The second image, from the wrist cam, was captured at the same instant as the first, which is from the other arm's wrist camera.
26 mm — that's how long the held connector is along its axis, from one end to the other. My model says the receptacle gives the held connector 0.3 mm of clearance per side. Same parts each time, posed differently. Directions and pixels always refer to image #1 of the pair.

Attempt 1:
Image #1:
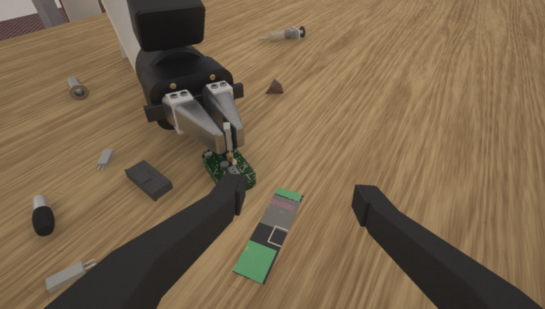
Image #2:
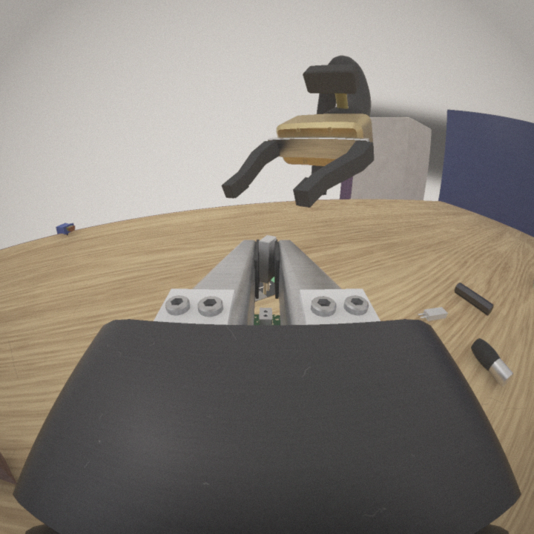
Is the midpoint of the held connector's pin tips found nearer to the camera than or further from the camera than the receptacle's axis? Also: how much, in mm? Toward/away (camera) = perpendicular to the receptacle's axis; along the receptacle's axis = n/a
Further, 3.0 mm
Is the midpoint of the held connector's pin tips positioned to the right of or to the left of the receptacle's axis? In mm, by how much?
Left, 1.1 mm
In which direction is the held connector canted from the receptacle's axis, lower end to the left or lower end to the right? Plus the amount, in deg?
0°
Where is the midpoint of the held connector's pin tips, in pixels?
(230, 153)

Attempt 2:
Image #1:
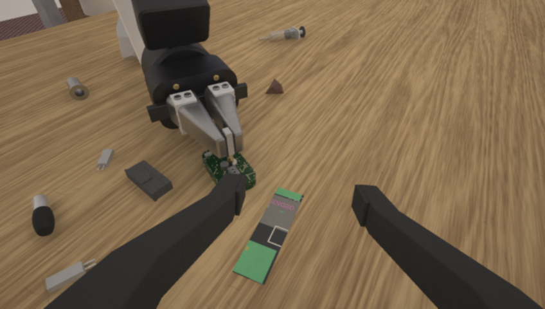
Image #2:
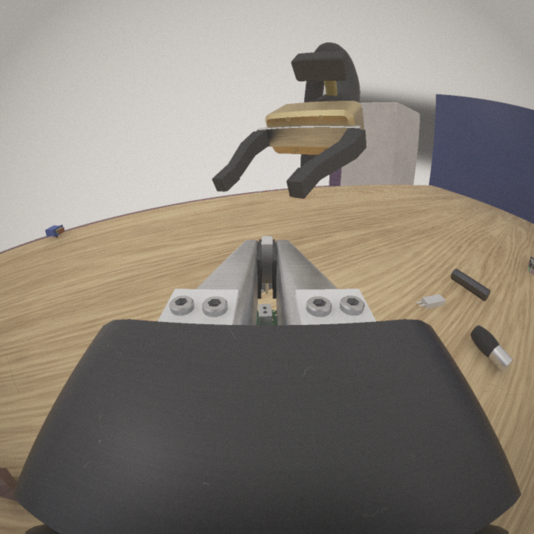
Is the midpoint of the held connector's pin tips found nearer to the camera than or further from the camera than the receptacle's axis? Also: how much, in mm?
Further, 0.4 mm
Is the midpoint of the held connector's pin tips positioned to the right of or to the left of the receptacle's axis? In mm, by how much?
Left, 1.1 mm
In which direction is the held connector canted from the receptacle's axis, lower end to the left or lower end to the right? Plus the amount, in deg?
Right, 1°
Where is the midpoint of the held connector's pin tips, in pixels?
(230, 159)

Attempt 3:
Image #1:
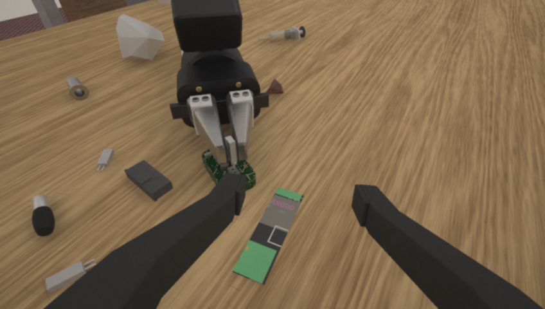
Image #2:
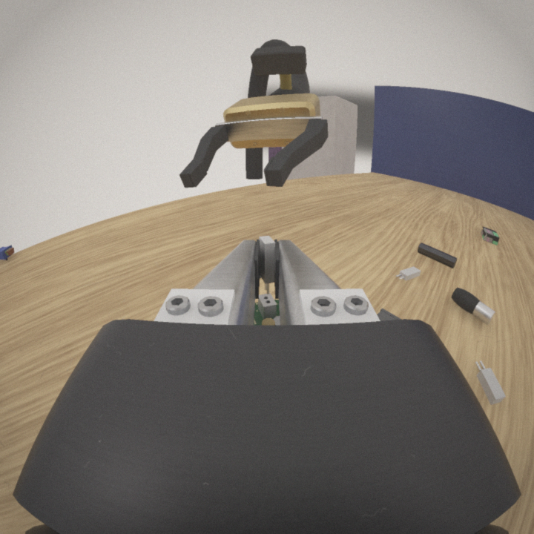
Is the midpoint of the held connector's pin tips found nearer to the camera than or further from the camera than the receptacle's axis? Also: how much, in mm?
Further, 0.1 mm
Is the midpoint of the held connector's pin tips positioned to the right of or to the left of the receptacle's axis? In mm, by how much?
0.0 mm
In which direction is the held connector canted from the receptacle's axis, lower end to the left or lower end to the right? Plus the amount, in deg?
0°
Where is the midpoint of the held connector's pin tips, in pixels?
(233, 165)

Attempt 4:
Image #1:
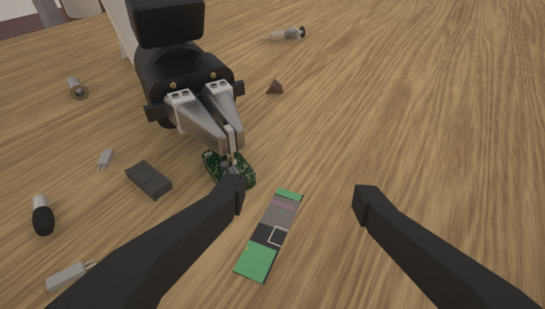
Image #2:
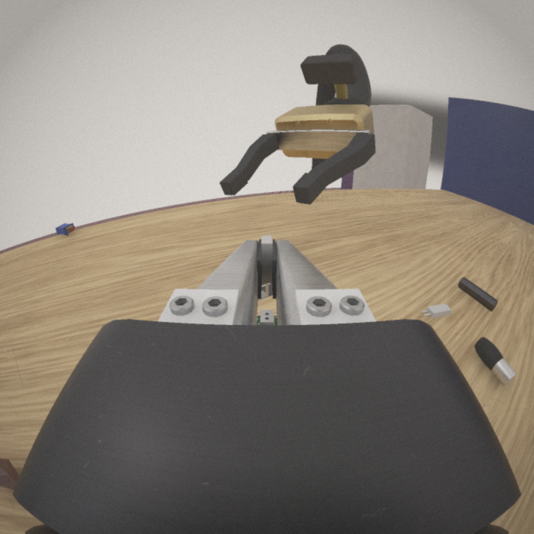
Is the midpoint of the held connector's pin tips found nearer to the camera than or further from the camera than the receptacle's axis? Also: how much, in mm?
0.0 mm
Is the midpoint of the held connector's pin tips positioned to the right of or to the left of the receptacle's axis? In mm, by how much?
0.0 mm
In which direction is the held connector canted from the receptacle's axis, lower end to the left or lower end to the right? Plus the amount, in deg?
0°
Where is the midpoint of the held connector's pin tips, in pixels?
(231, 156)

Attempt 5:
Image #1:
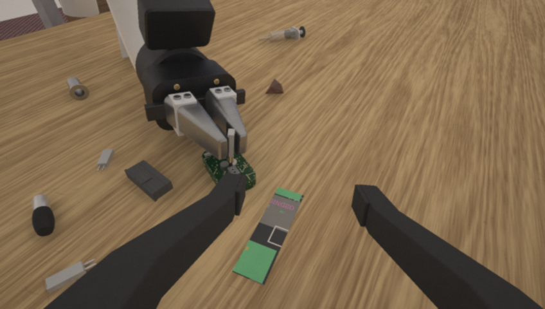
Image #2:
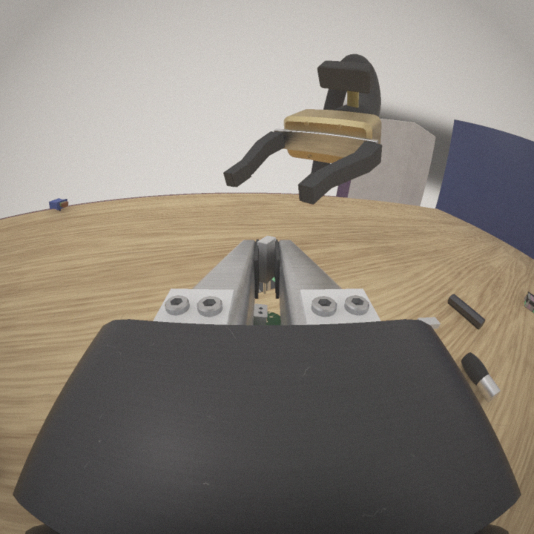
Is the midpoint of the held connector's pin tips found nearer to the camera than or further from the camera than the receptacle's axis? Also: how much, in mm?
Nearer, 0.9 mm
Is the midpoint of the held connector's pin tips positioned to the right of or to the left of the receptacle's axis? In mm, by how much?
Left, 1.4 mm
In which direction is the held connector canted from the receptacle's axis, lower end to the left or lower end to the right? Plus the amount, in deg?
Left, 6°
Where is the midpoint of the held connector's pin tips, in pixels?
(230, 160)

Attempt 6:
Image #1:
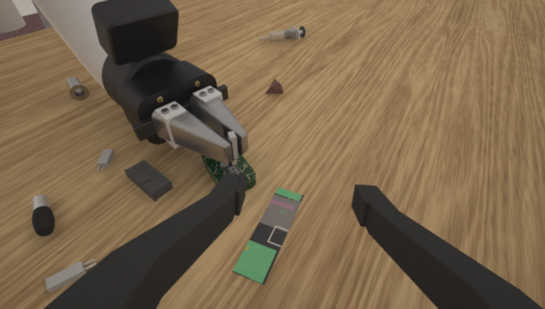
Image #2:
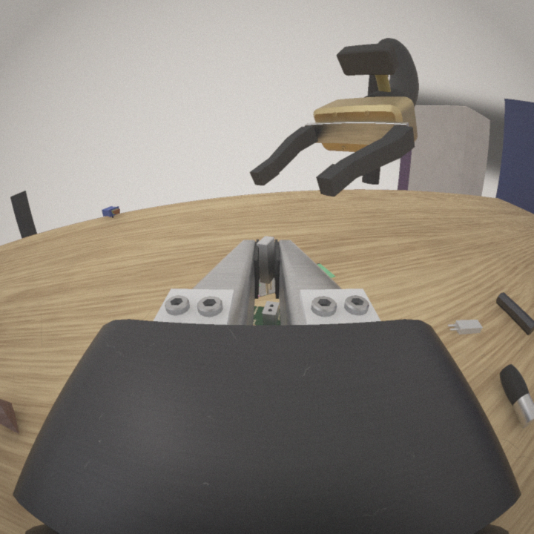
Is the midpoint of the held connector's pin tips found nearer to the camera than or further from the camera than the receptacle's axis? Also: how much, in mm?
Nearer, 0.9 mm
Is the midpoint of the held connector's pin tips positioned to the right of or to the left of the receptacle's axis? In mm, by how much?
Right, 1.4 mm
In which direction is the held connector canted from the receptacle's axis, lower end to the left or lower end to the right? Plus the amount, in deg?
Left, 1°
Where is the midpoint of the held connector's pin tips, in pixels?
(234, 162)
